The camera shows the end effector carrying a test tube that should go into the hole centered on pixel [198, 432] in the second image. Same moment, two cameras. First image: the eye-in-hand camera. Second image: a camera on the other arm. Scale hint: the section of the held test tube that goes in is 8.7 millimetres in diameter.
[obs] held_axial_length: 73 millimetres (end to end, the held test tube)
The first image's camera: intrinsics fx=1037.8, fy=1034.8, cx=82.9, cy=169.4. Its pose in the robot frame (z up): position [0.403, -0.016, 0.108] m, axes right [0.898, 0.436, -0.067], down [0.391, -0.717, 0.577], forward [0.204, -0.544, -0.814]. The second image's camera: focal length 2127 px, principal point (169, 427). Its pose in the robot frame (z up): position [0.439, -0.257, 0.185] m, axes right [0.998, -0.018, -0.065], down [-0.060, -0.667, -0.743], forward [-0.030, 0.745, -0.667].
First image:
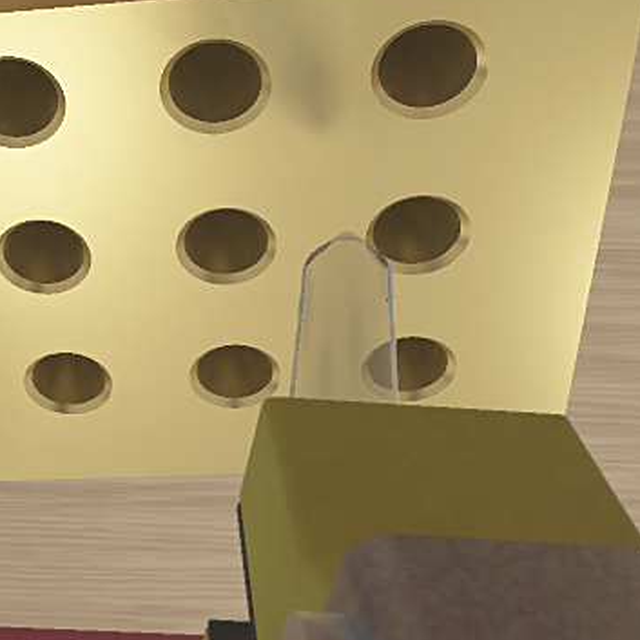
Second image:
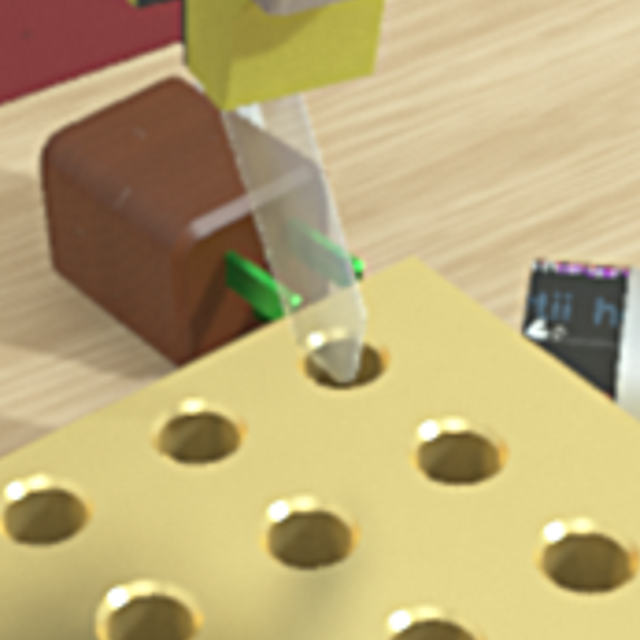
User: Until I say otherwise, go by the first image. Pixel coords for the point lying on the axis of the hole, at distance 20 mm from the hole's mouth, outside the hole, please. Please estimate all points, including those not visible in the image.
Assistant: (223, 199)
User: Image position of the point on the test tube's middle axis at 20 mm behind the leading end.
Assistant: (344, 351)
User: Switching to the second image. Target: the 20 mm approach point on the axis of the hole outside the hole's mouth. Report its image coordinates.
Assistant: (188, 304)
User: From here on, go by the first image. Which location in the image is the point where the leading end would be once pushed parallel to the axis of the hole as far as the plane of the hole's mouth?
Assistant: (334, 178)
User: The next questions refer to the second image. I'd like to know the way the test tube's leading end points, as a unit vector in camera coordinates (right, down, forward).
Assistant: [0.28, 0.75, 0.60]
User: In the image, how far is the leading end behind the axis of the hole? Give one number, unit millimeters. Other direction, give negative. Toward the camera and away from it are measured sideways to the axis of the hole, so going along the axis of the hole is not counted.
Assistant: -4
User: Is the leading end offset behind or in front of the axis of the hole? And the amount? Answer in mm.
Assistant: In front, 4 mm
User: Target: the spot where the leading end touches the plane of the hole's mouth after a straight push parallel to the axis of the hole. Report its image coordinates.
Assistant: (346, 445)
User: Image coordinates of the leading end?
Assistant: (345, 377)
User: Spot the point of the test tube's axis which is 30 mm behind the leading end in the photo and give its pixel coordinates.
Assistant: (280, 166)
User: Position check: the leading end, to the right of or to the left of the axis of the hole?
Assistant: Right
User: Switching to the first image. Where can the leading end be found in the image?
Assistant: (347, 239)
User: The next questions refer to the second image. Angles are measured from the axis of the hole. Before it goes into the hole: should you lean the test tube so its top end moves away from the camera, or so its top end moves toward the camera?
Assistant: toward
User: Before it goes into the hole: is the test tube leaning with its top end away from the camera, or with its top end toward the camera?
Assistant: away
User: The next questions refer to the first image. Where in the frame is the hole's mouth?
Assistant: (215, 87)
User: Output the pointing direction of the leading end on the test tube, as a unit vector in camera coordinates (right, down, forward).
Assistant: [0.23, -0.43, 0.87]
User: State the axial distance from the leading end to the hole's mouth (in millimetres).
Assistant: 11 mm
